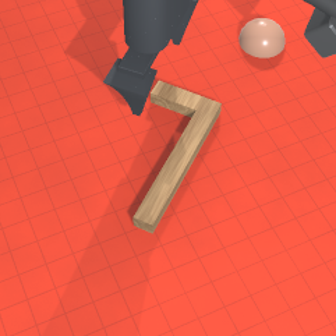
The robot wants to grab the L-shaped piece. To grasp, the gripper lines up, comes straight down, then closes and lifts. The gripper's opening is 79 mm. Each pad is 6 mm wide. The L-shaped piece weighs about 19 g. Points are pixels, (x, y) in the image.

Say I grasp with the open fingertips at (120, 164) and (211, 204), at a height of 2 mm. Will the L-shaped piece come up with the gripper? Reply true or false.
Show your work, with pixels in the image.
Way in: clear.
The fingers overlap it by 10 mm from their tips.
Width at the pads: 15 mm
Once gripped, the pads press on it head-on.
Weight: about 19 g
Center of mass: (179, 145), 37 mm horizontally from the middle of where it's gripped
The pads can hold that.
Answer: true
